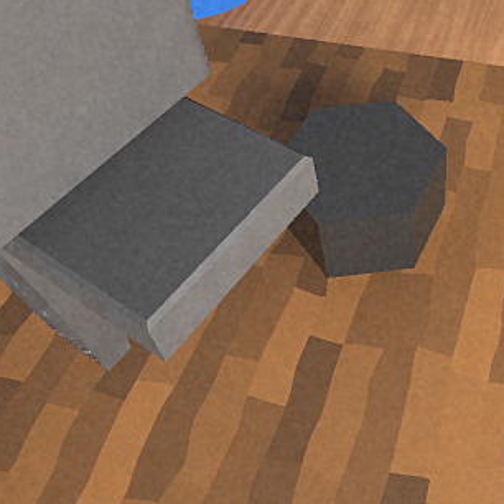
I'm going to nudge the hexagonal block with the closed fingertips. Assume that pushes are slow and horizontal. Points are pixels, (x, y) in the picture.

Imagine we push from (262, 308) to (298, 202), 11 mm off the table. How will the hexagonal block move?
It slides, and turns clockwise by about 15° (seen from above).
